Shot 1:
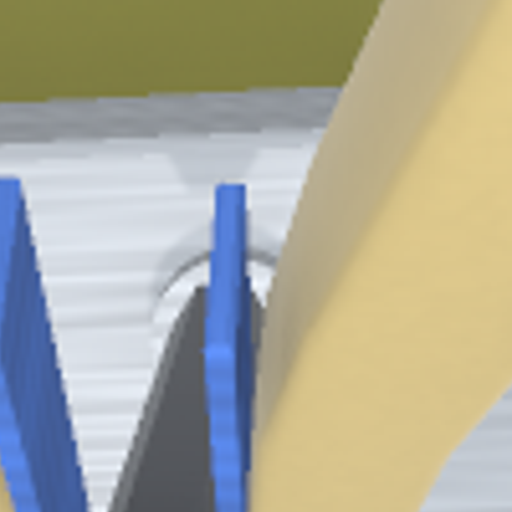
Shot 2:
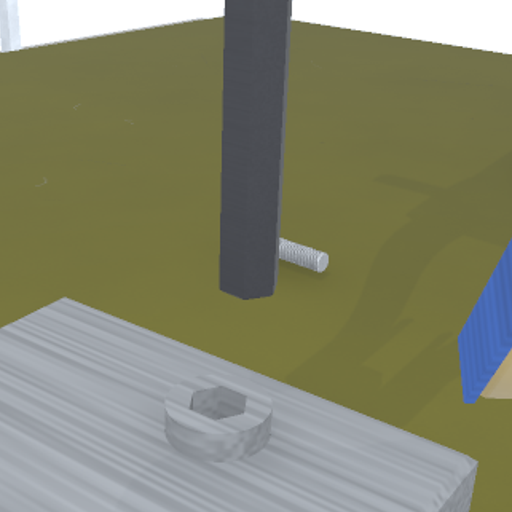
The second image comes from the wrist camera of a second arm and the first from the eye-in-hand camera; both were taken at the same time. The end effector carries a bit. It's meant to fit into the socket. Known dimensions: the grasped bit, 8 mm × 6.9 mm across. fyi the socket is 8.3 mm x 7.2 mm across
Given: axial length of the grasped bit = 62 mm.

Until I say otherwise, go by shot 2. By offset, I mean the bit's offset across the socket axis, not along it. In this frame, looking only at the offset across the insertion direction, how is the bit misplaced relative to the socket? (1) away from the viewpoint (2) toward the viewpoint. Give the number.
1

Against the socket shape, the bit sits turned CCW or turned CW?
CW

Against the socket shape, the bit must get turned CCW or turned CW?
CCW

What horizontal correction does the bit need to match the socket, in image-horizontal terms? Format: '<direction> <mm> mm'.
left 3 mm

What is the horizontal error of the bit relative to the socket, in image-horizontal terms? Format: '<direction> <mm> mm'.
right 3 mm
